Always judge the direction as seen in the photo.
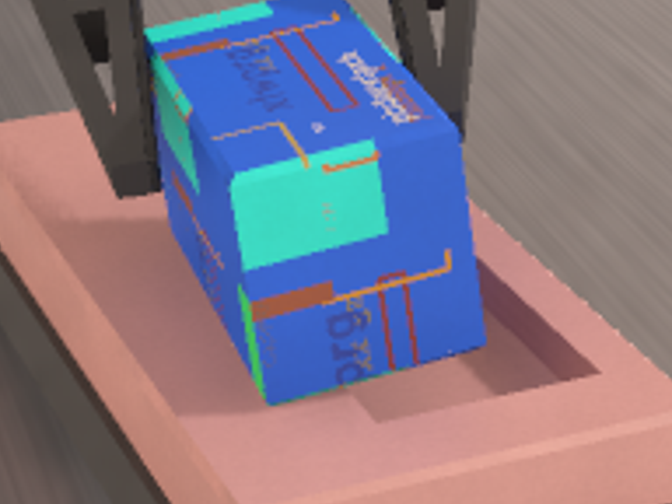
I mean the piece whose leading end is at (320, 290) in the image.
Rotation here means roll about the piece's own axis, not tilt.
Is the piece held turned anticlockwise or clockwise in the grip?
anticlockwise

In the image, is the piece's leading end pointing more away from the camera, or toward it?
away
